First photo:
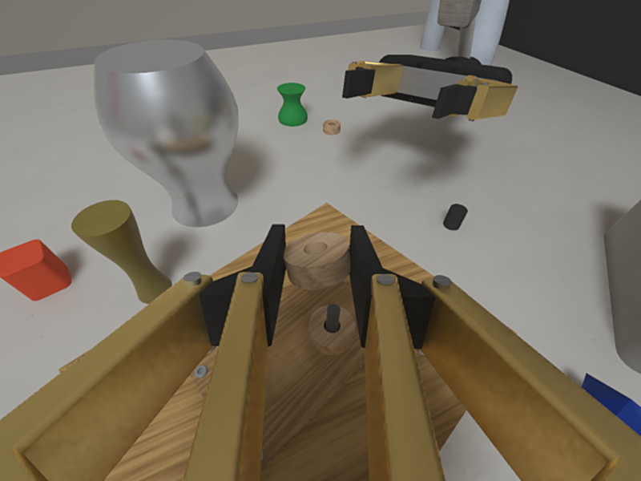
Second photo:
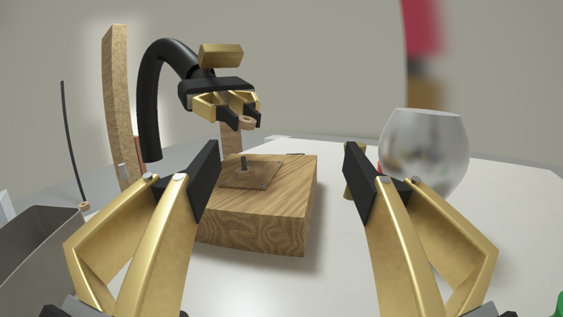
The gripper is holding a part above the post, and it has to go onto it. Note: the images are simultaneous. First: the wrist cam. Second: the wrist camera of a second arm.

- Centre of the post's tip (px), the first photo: [333, 308]
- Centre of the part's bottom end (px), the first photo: [319, 270]
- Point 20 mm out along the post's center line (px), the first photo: [335, 286]
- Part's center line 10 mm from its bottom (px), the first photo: [315, 248]
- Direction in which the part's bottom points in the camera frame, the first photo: [0.16, 0.85, 0.50]
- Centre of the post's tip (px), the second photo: [243, 156]
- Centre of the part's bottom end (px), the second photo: [244, 126]
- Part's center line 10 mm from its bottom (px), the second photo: [246, 119]
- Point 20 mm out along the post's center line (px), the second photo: [241, 140]
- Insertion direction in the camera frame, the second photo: [0.04, 0.96, 0.29]
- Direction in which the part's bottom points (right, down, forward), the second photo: [-0.28, 0.86, 0.43]
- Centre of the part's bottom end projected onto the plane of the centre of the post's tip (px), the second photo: [247, 154]
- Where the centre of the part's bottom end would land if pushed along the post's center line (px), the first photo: [318, 315]

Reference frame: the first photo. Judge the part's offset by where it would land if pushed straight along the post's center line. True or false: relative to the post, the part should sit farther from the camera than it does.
True

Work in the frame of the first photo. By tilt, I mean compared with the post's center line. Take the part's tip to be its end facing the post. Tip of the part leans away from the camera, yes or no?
No

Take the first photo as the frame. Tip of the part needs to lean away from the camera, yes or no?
Yes

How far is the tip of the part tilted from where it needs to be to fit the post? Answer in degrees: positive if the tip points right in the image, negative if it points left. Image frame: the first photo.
+11°

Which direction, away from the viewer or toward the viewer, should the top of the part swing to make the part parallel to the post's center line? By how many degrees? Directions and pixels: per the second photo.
Away, 13°

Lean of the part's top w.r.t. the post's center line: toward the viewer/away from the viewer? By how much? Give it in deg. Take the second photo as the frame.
Toward, 13°
